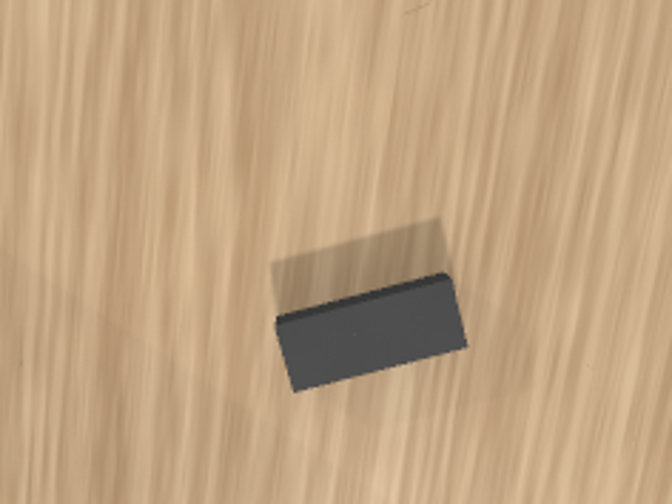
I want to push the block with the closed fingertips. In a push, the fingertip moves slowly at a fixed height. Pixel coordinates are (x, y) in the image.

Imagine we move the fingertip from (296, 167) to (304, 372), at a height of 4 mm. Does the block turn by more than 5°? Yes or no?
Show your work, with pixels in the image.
In the image, it goes mostly down.
The center of mass is at (370, 331).
The push's line passes left of the center of mass.
Pushing down, left of the center of mass, turns it counterclockwise.
Answer: Yes
